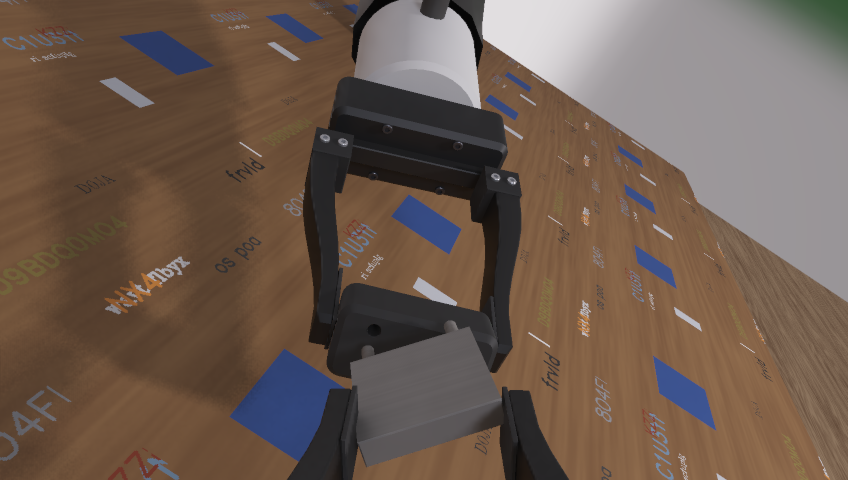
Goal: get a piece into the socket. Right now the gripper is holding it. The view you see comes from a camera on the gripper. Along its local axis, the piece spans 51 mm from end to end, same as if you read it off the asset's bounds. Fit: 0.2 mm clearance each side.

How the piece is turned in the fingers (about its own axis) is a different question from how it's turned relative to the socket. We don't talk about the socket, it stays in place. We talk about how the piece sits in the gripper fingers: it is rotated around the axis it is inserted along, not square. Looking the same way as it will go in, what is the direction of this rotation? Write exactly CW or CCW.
CCW
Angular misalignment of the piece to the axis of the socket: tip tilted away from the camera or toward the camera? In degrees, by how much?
2° toward
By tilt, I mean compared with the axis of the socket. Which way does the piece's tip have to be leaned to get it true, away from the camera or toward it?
Away
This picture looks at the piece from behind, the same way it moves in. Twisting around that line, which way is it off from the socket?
Counterclockwise.
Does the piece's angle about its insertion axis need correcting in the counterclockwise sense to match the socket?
No.
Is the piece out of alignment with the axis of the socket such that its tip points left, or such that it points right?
Left
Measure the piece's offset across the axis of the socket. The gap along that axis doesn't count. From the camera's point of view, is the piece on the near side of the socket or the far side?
The near side.
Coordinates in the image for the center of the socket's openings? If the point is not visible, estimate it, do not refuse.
(414, 339)
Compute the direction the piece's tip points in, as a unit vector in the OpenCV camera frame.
[-0.16, -0.35, 0.92]
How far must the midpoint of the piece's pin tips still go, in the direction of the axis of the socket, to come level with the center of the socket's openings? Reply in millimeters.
3.2 mm
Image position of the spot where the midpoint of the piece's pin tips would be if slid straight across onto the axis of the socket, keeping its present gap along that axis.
(415, 344)
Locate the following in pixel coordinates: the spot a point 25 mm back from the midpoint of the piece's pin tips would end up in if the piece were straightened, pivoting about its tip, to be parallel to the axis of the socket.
(411, 377)
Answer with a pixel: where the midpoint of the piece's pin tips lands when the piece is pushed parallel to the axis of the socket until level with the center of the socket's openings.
(408, 332)
